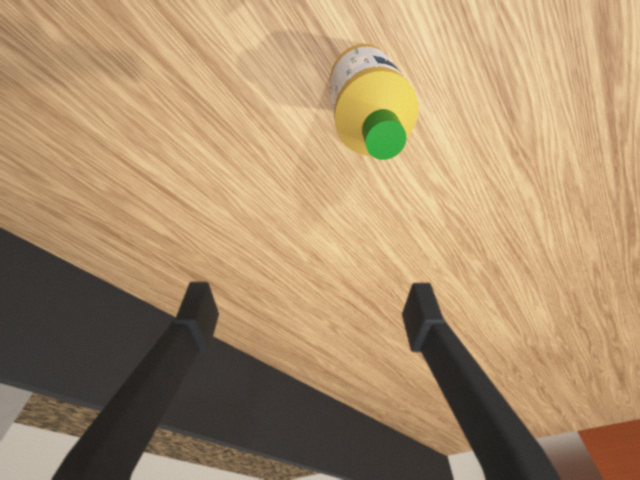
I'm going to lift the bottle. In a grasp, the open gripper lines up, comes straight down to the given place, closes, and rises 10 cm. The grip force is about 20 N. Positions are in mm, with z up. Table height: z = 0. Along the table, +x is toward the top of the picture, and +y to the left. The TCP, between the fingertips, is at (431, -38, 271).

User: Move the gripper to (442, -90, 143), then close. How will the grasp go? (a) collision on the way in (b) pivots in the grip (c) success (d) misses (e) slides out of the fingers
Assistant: c

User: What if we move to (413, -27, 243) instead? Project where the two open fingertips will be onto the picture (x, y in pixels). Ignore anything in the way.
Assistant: (212, 275) and (364, 276)

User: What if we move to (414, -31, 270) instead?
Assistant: (206, 319) and (381, 319)

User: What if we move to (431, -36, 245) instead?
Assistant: (223, 253) and (388, 254)

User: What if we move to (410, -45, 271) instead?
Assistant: (239, 326) and (412, 326)
